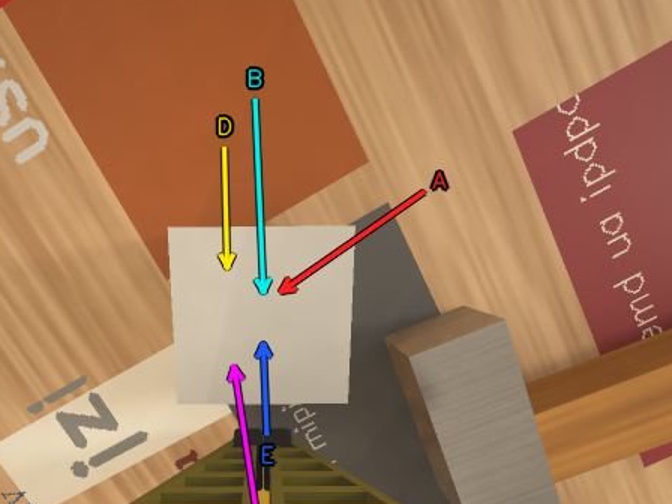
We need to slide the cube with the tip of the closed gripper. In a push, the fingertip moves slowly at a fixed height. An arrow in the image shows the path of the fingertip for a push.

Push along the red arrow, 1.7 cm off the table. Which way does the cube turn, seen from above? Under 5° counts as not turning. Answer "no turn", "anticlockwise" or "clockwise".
anticlockwise
